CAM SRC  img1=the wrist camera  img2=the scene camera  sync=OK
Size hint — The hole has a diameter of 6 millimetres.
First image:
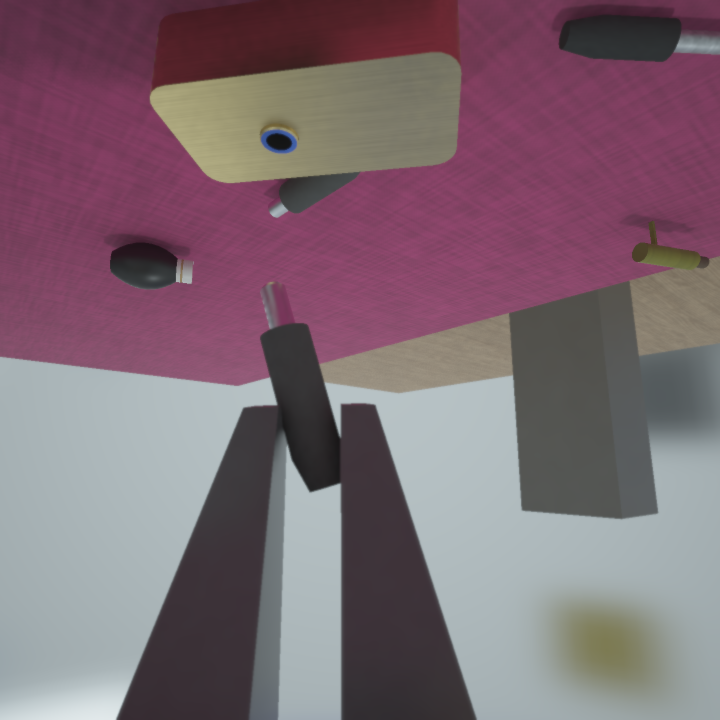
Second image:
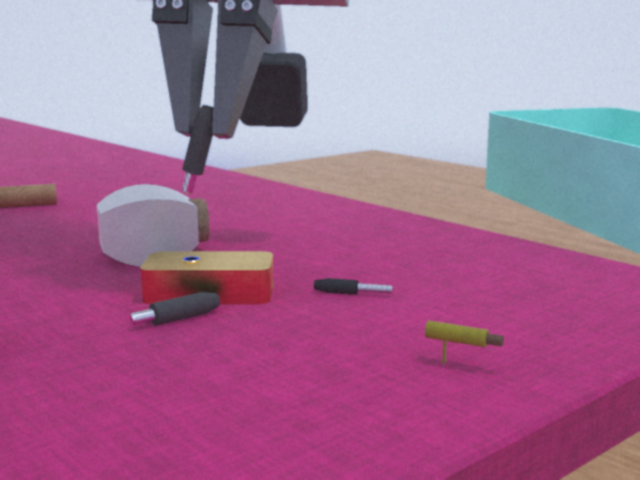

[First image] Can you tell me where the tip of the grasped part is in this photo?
(271, 285)
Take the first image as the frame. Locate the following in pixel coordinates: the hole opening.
(279, 141)
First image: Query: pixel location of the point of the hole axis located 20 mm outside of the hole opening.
(274, 221)
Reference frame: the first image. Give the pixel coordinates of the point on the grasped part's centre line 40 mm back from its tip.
(321, 467)
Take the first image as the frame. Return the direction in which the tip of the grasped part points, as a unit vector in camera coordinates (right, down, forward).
[-0.28, -0.94, 0.21]
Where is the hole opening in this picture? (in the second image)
(191, 258)
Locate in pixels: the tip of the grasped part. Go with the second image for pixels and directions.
(187, 192)
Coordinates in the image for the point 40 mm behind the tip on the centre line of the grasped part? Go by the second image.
(207, 114)
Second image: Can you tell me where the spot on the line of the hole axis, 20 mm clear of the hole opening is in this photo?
(189, 220)
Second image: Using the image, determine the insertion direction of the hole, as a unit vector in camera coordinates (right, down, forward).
[0.00, 0.97, 0.26]
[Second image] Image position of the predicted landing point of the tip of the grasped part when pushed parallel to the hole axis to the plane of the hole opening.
(190, 259)
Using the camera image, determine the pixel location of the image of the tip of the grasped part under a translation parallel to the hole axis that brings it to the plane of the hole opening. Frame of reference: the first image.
(279, 145)
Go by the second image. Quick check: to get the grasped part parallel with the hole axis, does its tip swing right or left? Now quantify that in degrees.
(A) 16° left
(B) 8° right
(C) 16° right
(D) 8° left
C
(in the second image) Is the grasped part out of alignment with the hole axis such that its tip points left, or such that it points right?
Left
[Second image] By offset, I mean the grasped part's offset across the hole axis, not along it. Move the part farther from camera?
Yes
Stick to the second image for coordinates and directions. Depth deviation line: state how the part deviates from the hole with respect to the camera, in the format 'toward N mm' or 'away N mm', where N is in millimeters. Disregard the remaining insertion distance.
toward 1 mm
